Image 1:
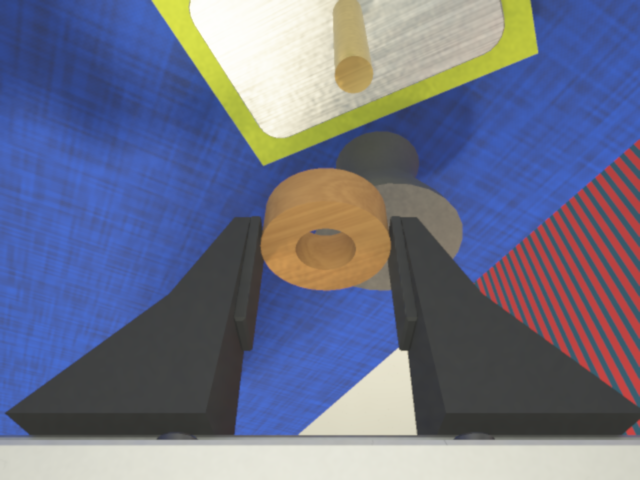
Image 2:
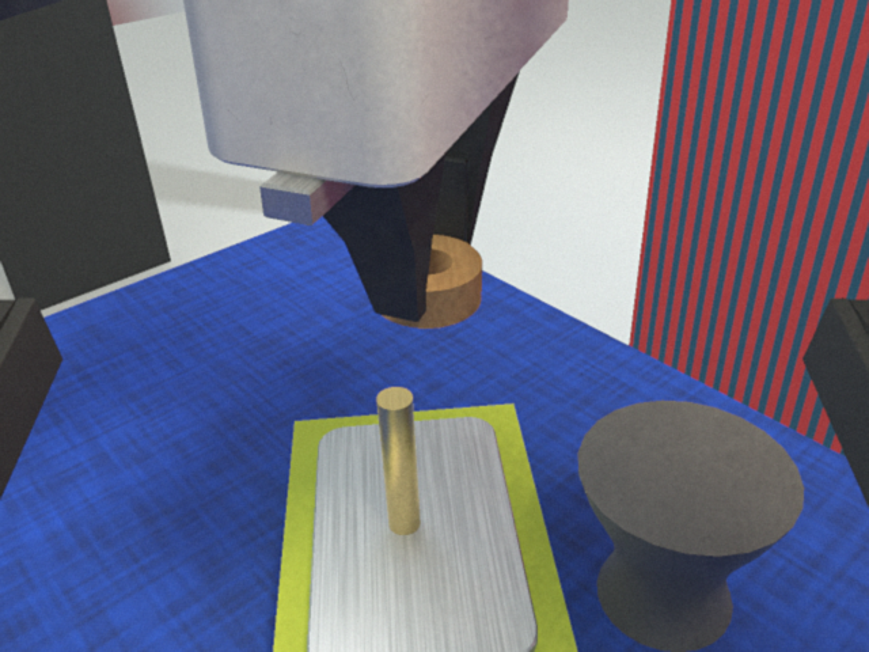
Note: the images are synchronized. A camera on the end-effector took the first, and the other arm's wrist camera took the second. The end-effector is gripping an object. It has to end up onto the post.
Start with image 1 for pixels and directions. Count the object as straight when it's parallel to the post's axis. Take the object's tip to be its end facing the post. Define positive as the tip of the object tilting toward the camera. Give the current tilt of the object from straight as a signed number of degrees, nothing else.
2

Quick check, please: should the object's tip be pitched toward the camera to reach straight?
No

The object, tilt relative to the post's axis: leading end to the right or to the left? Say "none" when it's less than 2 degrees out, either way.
none

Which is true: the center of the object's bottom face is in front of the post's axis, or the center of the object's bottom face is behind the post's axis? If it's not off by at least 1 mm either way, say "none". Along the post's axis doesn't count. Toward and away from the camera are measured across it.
behind
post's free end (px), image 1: [353, 75]
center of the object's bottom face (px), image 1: [325, 216]
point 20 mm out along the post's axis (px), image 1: [357, 111]
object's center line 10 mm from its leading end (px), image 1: [325, 248]
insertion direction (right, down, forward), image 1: [0.00, -0.68, 0.74]
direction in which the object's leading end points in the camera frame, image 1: [0.00, -0.70, 0.71]
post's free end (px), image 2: [394, 398]
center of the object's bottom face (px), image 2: [426, 298]
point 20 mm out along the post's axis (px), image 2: [390, 341]
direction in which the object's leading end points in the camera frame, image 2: [0.00, 0.82, 0.57]
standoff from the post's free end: 41.1 mm
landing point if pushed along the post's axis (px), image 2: [432, 425]
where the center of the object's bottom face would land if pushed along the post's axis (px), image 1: [325, 123]
